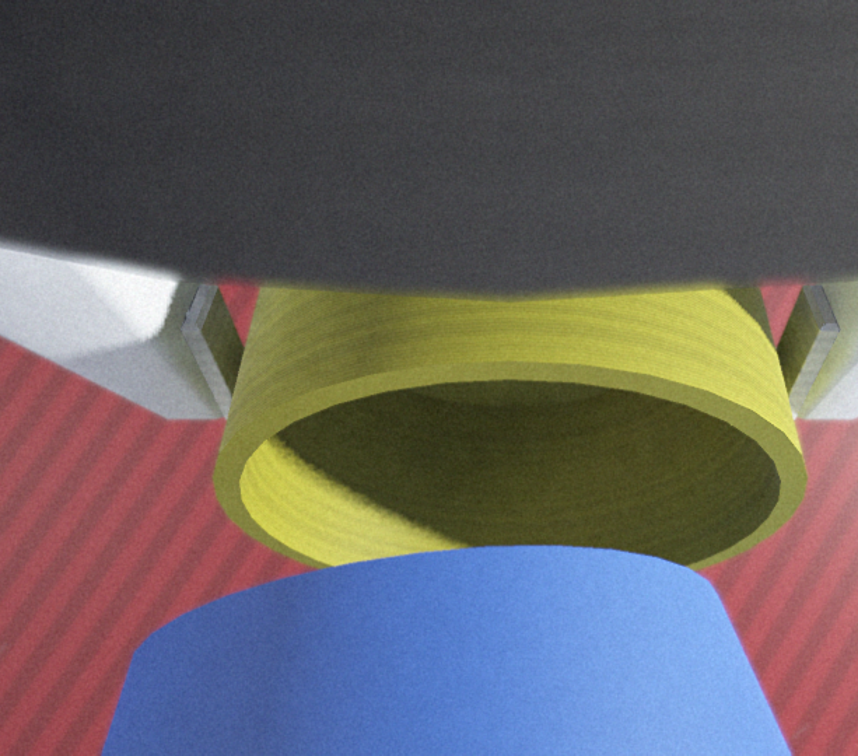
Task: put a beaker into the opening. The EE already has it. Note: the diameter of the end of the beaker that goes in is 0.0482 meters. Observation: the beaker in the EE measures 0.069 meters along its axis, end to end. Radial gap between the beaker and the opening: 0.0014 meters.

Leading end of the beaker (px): [441, 657]
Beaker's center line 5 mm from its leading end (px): [445, 720]
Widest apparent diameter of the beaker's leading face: 590 px
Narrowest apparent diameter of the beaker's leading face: 162 px
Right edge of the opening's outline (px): [763, 522]
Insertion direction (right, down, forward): [0.00, -0.83, 0.55]
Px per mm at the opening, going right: 10.1
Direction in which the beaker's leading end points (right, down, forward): [-0.13, -0.80, 0.58]
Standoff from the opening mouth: 13.3 mm
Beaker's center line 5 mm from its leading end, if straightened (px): [437, 721]
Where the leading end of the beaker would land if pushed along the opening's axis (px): [448, 512]
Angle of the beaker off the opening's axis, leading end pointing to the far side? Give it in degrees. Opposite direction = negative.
+3
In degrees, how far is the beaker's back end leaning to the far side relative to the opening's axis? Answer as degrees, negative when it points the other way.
-3
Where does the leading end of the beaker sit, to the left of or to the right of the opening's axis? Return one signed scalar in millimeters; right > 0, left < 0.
-6.0
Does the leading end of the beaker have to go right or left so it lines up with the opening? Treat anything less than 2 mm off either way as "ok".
Right
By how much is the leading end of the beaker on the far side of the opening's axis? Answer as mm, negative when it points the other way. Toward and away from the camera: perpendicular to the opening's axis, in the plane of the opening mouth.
-1.2
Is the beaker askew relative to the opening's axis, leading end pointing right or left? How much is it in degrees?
Left, 7 deg
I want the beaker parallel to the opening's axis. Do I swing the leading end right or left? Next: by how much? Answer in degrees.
Right, 7 deg
